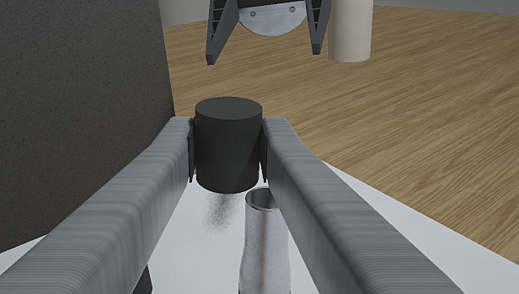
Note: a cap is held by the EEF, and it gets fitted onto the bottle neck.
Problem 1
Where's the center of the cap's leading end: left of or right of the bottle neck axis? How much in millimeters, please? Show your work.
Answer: Leading end at (227,176), bottle neck at (267,197)
Gap along the axis ≈ 9.7 mm
Pushed straight on, it lands at (227,200)
Its miss has a component of 40.5 px left
Scale that way ≈ 2.77 px/mm
Offset = 40.5 / 2.77 = 14.6 mm
Answer: left, 14.6 mm
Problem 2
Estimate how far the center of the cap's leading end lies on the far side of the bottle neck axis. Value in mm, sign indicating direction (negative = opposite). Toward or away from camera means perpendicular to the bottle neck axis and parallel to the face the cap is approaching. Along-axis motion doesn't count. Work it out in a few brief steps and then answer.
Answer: Leading end at (227,176), bottle neck at (267,197)
Gap along the axis ≈ 9.7 mm
Pushed straight on, it lands at (227,200)
Its miss has a component of 4.3 px closer to the camera
Scale that way ≈ 1.57 px/mm
Offset = 4.3 / 1.57 = 2.7 mm
Answer: -2.7
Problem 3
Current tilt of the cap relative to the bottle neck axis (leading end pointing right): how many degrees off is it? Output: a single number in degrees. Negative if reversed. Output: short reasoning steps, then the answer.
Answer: Leading end at (227,176)
20 mm back along its center line: (228,124)
If it were straight, that would be at (227,123)
The difference has a component of 1.3 px right
At about 3.0 px/mm, that's 1.3 / 3.0 = 0.4 mm
Its rear end leans asin(0.4 / 20) = 1° that way, so its leading end points left
Answer: -1
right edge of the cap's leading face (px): (258,178)
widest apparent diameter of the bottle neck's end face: 46 px
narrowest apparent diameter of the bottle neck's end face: 25 px
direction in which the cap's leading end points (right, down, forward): [-0.02, 0.94, 0.33]
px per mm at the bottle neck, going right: 2.8
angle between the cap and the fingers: 86 degrees
